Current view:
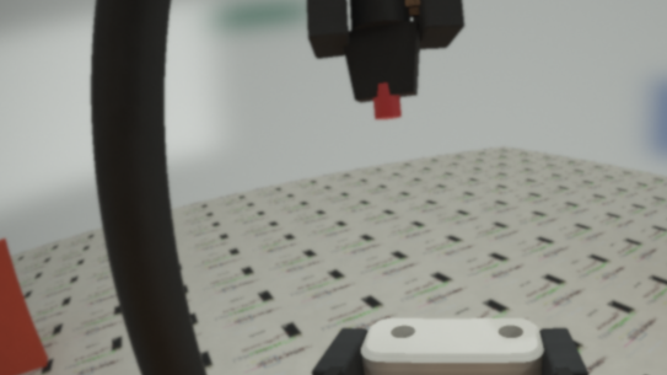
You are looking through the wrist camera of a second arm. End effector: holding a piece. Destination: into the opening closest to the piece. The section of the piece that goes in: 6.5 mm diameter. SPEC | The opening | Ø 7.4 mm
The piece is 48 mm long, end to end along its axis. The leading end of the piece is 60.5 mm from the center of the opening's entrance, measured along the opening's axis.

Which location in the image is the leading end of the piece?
[388, 118]
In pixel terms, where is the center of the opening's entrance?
[402, 331]
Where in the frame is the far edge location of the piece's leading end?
[388, 119]
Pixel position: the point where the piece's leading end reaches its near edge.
[388, 116]
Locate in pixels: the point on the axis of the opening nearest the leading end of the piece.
[388, 117]
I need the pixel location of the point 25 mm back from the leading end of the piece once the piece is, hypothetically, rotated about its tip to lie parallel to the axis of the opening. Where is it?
[385, 14]
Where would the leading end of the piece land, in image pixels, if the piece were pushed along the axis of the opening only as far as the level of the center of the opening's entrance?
[404, 340]
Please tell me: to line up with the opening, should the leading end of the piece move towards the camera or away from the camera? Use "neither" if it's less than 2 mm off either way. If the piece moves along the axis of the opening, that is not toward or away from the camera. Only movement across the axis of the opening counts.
Away
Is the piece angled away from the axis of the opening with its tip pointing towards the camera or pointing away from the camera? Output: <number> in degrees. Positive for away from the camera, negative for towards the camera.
-9
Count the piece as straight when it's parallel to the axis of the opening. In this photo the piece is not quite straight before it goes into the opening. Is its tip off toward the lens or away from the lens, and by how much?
Toward the lens, 9°
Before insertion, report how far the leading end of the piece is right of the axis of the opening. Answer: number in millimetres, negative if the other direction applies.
0.0
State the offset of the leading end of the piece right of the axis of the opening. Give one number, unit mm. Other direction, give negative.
0.0
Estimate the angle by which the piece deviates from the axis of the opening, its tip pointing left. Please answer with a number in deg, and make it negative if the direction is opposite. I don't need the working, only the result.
-3
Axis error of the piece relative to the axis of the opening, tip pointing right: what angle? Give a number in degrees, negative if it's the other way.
3
